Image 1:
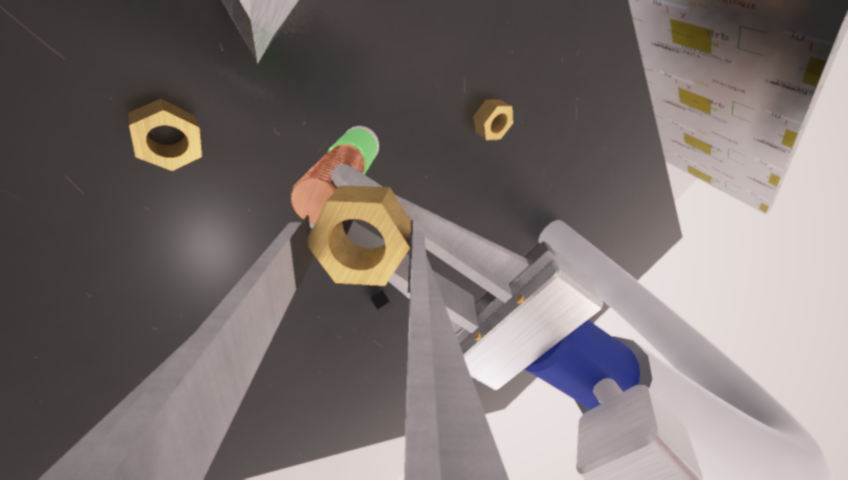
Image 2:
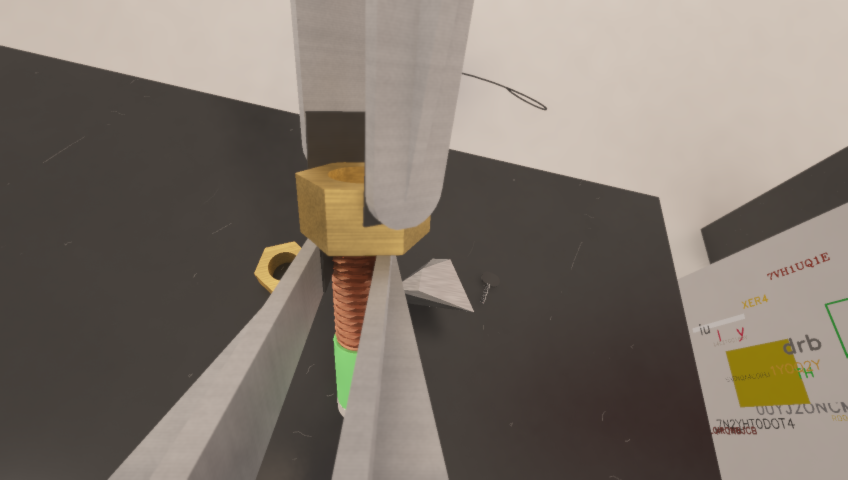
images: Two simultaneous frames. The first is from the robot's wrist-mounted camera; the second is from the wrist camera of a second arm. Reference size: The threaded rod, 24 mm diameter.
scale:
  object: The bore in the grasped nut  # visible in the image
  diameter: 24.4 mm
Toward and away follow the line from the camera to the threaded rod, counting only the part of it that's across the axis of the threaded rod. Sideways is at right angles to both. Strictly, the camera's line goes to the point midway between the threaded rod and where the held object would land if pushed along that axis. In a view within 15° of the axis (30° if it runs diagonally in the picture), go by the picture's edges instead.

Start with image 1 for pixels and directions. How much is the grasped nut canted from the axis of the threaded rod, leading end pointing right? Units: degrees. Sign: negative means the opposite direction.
3
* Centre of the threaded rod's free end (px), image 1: x=315, y=202
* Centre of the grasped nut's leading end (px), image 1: x=367, y=225
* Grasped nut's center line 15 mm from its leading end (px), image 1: x=360, y=239
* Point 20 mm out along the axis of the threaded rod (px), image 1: x=300, y=221
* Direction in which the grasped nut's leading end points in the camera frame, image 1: [0.08, -0.45, 0.89]
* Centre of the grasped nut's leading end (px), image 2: x=366, y=232
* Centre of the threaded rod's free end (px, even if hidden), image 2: x=357, y=213
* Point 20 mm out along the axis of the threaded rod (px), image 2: x=355, y=165
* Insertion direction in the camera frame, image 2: [-0.05, 0.90, 0.43]
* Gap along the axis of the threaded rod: 3.3 mm
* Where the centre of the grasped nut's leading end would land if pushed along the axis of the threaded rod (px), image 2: x=366, y=240
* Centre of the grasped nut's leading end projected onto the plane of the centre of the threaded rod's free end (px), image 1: x=369, y=222
